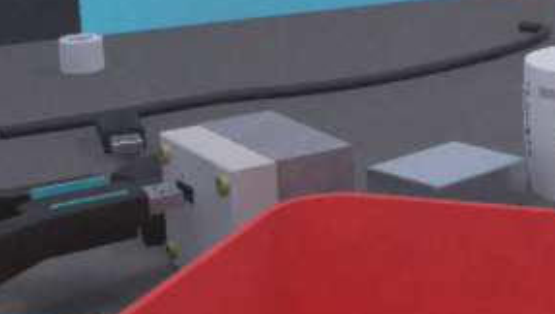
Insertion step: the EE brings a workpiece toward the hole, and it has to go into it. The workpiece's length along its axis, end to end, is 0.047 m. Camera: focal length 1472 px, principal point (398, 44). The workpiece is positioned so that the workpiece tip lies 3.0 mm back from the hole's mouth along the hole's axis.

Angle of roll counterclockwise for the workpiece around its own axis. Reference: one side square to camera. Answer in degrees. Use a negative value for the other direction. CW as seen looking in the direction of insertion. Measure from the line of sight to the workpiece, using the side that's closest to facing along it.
-18.6
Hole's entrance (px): (185, 191)
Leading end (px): (176, 193)
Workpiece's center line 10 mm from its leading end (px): (145, 200)
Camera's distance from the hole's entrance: 45.7 cm
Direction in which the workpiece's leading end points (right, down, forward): [0.84, -0.14, 0.52]
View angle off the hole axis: 68.1°
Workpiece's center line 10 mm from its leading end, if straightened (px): (145, 200)
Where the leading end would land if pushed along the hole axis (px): (185, 191)
